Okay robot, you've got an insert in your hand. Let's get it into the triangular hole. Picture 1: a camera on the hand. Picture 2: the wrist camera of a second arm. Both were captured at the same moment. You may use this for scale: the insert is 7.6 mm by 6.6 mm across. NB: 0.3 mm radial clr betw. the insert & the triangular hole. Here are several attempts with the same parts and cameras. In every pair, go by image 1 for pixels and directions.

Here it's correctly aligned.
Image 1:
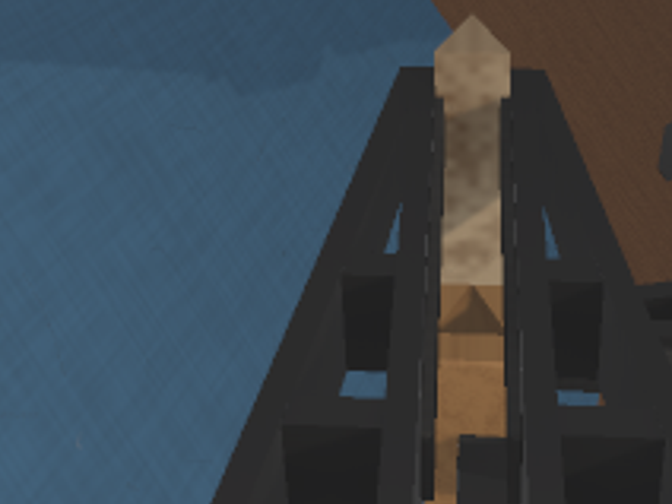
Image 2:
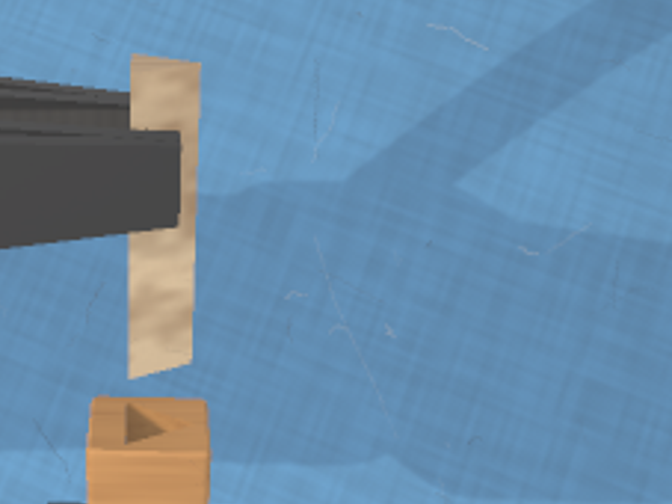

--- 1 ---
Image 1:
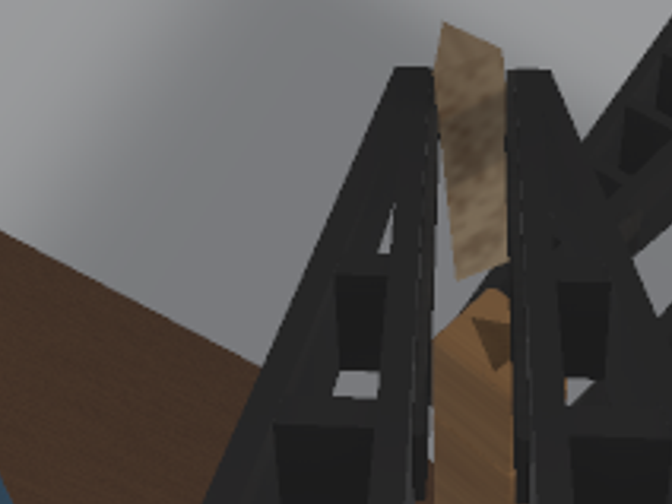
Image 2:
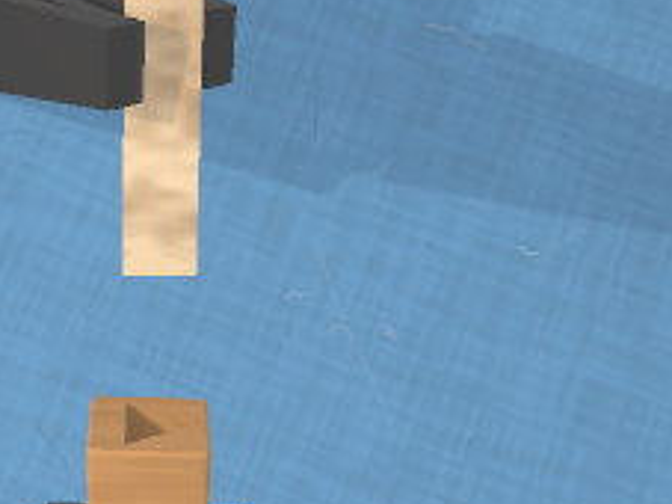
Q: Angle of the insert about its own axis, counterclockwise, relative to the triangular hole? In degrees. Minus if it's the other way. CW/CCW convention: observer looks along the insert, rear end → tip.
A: -26

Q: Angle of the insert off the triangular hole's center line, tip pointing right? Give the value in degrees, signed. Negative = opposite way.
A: +4

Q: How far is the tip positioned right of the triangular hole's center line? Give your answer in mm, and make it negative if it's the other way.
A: -3.0

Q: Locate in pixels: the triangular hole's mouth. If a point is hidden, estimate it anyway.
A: (501, 339)

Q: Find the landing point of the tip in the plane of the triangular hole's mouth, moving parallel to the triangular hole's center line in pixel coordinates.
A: (476, 355)

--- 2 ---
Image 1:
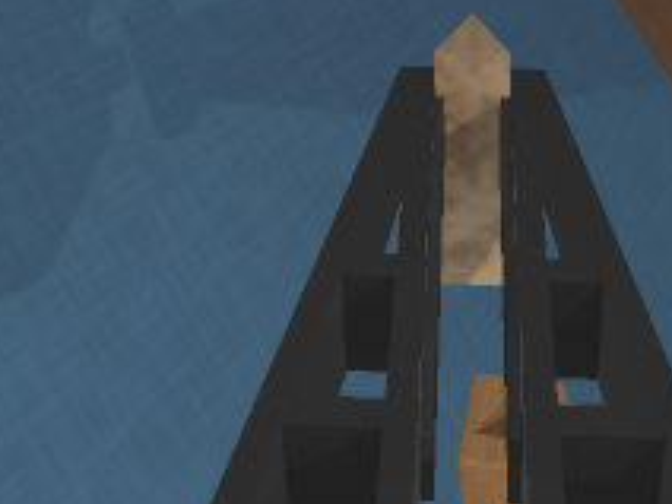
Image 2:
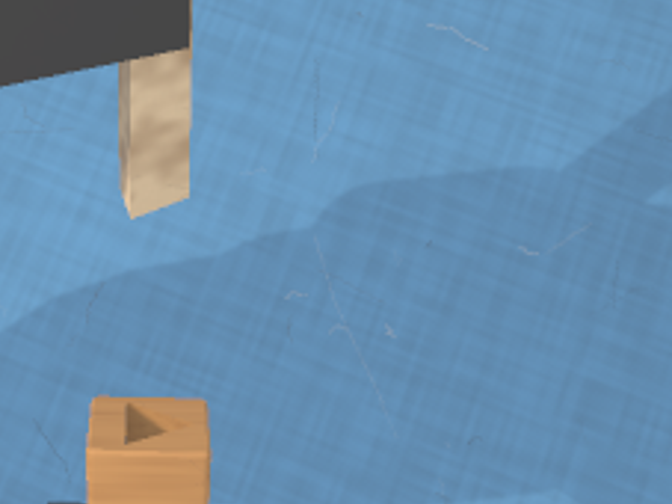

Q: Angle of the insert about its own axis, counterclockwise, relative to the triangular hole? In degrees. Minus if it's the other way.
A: +10

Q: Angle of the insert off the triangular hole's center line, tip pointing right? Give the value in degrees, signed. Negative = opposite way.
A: -5

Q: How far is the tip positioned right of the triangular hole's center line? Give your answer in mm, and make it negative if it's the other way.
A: -2.8

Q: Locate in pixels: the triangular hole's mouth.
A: (512, 420)

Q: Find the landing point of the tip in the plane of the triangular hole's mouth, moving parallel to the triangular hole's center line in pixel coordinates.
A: (489, 421)

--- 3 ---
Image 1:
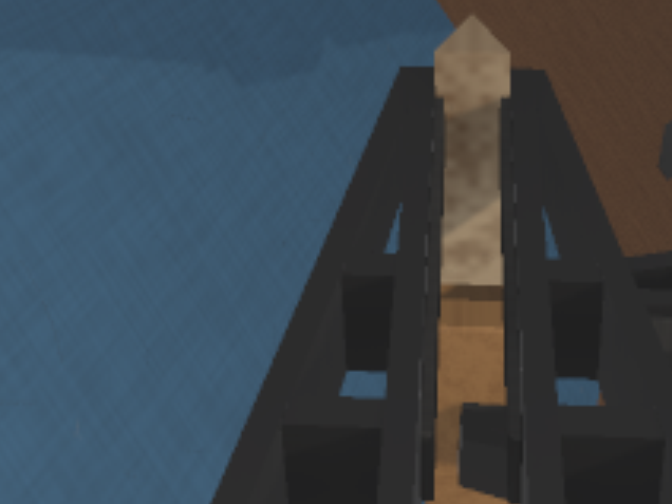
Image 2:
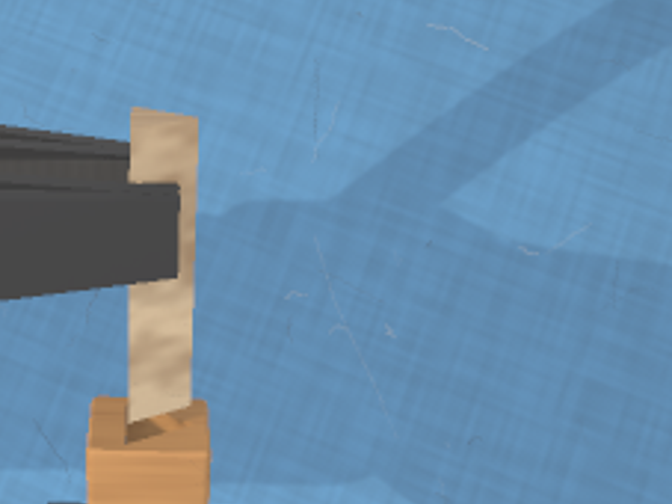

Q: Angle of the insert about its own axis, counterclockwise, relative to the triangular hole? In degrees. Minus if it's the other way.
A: 0

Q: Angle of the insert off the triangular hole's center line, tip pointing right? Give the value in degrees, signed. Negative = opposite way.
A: 0

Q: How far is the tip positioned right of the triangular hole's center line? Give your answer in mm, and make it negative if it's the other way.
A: -0.3

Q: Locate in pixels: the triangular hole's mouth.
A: (474, 282)

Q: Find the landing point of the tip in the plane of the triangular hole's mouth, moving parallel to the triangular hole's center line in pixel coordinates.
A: (471, 282)
